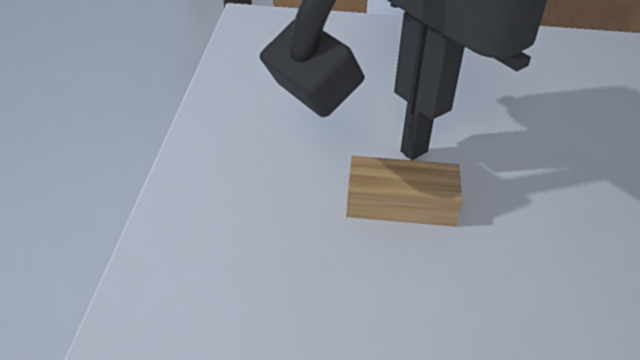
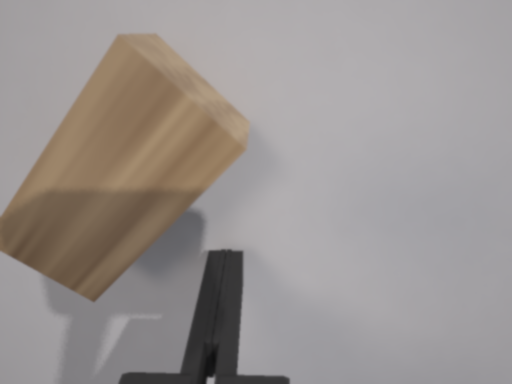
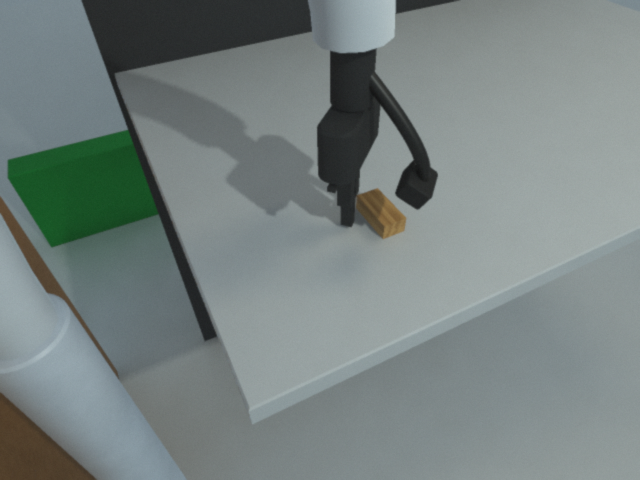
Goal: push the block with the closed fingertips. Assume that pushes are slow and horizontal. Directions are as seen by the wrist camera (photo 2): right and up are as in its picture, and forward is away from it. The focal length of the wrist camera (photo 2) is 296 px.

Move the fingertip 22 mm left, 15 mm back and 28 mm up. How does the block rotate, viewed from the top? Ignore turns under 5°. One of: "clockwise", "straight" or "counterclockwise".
straight

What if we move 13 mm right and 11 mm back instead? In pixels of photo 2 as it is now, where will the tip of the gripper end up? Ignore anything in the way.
[269, 274]
